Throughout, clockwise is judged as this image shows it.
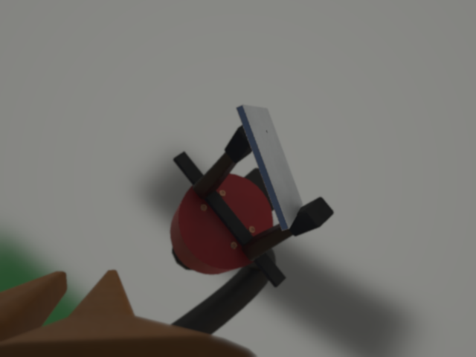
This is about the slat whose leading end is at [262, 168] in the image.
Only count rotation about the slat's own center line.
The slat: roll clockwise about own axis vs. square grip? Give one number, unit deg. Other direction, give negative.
20
